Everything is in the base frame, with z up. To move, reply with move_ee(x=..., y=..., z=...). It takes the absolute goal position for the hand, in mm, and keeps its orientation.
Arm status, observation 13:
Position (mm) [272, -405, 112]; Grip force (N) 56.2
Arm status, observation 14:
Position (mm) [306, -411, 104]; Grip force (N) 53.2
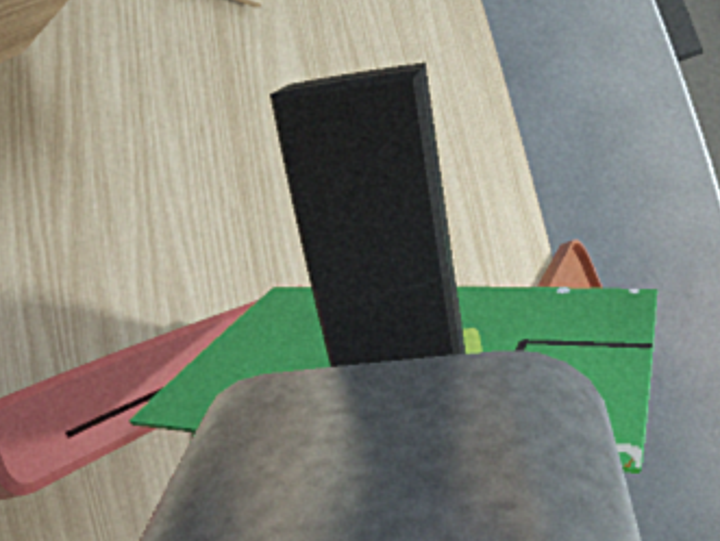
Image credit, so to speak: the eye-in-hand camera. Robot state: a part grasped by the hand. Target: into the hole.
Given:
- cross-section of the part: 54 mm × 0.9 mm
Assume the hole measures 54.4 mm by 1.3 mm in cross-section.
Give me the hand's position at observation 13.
[272, -405, 112]
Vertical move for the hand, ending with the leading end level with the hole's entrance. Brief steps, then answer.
Now at [306, -411, 104]
Move by [0, 0, -3]
x: 306 + 0 = 306
y: -411 + 0 = -411
z: 104 - 3 = 101
Final answer: move_ee(x=306, y=-411, z=101)
